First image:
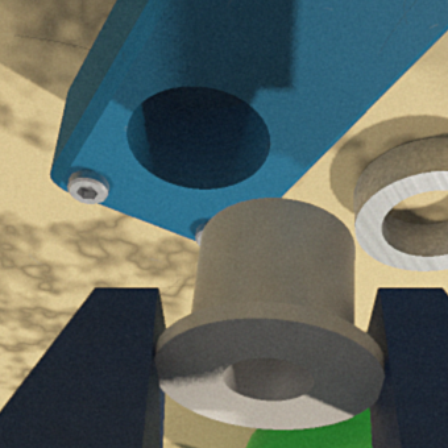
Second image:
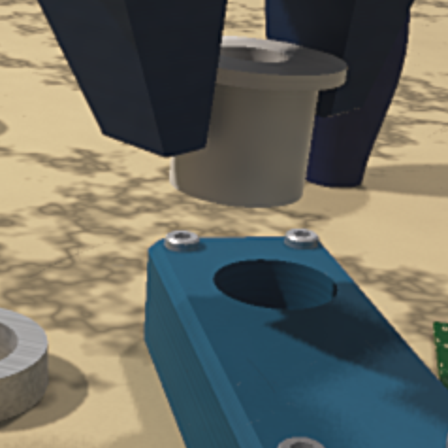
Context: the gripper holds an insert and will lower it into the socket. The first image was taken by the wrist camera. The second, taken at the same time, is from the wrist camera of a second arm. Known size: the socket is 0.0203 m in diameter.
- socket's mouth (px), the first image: [198, 141]
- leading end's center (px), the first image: [277, 249]
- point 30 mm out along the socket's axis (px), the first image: [181, 323]
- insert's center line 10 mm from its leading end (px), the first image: [272, 314]
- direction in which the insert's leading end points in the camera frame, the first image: [0.07, -0.85, 0.52]
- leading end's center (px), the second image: [235, 185]
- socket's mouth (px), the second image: [275, 283]
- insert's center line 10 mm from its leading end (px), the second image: [244, 118]
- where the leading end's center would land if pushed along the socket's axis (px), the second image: [226, 300]
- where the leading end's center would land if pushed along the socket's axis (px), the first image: [279, 143]
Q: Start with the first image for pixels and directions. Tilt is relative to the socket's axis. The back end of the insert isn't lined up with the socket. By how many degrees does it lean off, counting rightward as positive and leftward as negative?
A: -2°
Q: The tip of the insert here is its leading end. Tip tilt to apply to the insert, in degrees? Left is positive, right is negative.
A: +2°
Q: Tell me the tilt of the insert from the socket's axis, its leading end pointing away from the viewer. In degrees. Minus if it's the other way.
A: +1
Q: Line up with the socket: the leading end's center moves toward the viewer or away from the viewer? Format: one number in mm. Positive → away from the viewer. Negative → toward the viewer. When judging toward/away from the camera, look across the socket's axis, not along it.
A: +0.8
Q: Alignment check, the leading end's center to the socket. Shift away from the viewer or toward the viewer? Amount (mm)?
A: 0.8 mm away
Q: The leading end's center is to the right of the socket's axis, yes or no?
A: yes
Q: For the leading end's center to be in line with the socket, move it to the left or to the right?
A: left
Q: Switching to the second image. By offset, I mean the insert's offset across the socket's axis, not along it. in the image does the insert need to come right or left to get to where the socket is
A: right
